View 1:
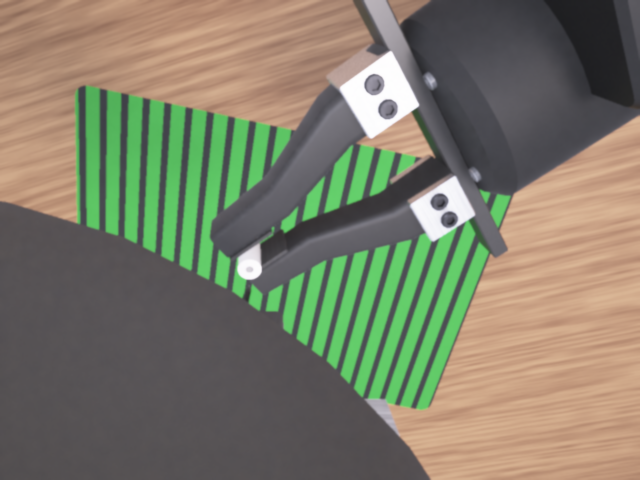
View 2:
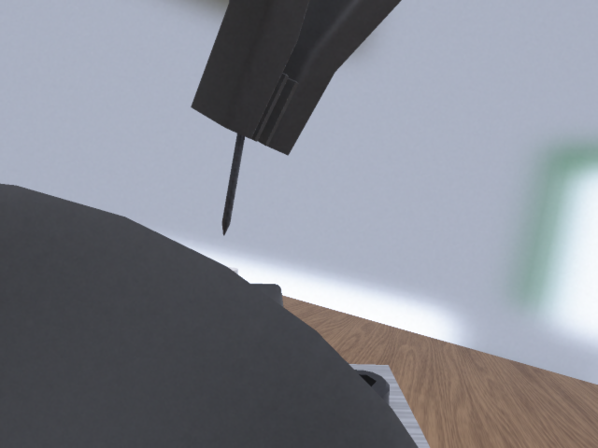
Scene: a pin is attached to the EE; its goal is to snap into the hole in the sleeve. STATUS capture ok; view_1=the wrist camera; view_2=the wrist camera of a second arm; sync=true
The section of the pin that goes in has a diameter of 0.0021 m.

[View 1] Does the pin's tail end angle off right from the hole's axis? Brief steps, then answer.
Tip at (249, 285)
10 mm back along its center line: (244, 303)
If it were straight, that would be at (249, 305)
The difference has a component of 5.4 px left
At about 3.58 px/mm, that's 5.4 / 3.58 = 1.5 mm
Its tail end leans asin(1.5 / 10) = 9° that way, so its tip points right
So: no
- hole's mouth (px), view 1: (249, 269)
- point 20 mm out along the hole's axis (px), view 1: (249, 308)
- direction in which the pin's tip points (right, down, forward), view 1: [0.01, -0.43, 0.90]
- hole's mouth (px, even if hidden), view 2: (223, 269)
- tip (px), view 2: (223, 235)
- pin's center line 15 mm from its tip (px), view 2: (233, 177)
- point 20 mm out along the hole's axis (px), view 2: (224, 190)
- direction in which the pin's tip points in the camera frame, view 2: [-0.16, 0.99, -0.04]
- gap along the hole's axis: 8.5 mm
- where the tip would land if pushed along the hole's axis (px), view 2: (223, 269)
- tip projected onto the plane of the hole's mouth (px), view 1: (249, 269)
